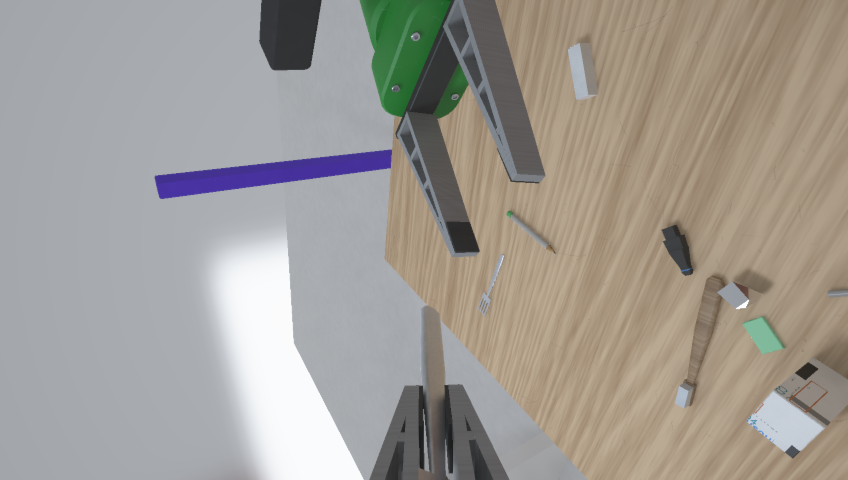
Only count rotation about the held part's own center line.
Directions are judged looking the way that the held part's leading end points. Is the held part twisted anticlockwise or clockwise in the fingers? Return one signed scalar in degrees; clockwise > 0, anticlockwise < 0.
27
